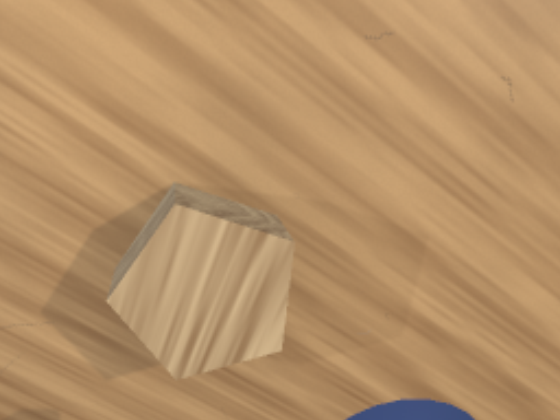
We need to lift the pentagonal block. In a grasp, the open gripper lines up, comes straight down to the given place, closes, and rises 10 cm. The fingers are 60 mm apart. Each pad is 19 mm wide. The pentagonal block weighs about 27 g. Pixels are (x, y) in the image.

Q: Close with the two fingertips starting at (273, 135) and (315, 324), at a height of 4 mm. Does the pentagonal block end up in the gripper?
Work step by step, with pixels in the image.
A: Way in: clear.
The fingers overlap it by 21 mm from their tips.
They only catch its edge, so the first finger pushes it aside.
Answer: No
